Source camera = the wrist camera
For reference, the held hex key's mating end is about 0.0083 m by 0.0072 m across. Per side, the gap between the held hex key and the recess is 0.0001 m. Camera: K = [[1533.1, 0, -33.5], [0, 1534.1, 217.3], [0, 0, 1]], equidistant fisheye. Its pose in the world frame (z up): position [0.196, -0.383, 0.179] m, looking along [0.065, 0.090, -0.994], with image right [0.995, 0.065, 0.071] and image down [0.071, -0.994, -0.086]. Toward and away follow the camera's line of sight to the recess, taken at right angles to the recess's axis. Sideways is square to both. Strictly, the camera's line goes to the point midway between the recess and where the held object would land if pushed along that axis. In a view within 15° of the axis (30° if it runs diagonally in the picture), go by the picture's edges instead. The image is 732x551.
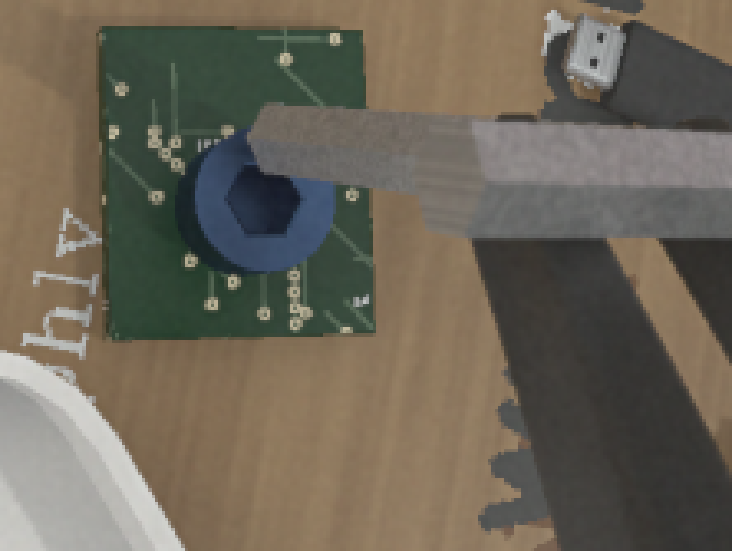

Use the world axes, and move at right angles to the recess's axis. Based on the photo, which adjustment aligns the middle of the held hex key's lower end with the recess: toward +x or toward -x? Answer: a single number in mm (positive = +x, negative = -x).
0.6
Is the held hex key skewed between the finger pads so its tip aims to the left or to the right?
left
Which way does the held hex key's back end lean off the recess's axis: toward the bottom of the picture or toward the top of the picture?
down
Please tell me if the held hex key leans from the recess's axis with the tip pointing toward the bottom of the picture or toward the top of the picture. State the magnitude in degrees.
14° up
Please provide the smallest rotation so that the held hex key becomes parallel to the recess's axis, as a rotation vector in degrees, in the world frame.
[-9, -13, 0]
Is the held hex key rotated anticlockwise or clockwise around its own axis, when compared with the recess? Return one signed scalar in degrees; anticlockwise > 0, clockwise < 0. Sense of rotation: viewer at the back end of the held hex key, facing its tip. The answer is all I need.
-1
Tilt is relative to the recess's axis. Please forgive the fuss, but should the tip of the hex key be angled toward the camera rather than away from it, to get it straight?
No
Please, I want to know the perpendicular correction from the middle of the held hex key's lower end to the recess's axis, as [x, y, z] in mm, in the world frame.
[0.6, -5.7, 0.0]
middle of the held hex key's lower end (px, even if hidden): (278, 138)
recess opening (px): (266, 198)
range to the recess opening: 16.9 cm
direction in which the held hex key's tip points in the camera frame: [-0.29, -0.09, 0.95]
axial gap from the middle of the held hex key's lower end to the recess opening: 6.6 mm
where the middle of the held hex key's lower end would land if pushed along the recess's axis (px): (262, 146)
